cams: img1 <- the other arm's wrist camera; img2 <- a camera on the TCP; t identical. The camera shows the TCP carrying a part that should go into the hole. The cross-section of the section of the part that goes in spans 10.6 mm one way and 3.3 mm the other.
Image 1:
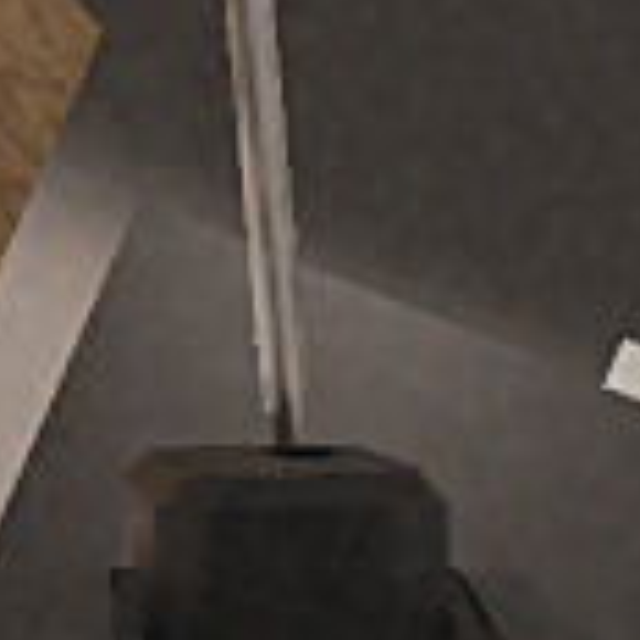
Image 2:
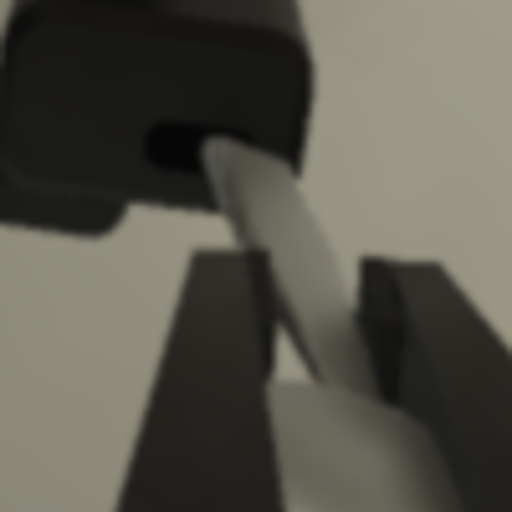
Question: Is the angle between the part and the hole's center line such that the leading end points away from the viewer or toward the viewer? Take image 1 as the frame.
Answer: toward
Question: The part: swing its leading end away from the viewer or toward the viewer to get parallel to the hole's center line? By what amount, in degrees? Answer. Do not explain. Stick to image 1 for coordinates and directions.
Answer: 3° away
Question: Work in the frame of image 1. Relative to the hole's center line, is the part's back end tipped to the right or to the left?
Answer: left
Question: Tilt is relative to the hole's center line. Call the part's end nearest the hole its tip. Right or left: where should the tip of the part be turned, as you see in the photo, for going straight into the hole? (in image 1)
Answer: left
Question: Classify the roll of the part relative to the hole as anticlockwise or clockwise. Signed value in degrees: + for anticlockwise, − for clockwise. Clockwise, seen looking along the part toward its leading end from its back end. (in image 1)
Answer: -15
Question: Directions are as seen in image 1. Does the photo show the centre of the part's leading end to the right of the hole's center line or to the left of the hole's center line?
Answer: left
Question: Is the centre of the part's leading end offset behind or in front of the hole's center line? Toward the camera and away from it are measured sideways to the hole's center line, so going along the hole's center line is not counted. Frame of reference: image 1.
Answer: behind
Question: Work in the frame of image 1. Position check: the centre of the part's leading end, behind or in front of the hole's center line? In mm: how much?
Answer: 5 mm behind
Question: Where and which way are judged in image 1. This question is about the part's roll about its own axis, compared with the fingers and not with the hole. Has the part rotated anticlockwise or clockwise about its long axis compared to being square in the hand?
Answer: clockwise
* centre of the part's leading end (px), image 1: (291, 444)
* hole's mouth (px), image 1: (301, 452)
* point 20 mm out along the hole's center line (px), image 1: (299, 213)
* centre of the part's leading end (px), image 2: (243, 155)
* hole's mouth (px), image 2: (200, 149)
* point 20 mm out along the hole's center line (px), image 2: (203, 206)
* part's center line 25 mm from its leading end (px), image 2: (268, 212)
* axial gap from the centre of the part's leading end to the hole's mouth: 0 mm
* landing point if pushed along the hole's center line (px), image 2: (243, 154)
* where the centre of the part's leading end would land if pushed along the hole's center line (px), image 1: (291, 448)
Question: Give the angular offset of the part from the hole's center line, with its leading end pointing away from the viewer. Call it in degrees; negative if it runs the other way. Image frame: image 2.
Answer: 4
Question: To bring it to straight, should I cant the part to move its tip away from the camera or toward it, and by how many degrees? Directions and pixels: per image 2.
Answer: Tip toward the camera, 4°
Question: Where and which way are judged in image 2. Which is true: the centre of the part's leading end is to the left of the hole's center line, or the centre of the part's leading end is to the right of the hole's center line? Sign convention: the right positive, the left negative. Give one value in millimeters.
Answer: 5
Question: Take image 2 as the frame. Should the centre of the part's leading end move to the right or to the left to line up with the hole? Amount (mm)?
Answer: 5 mm left
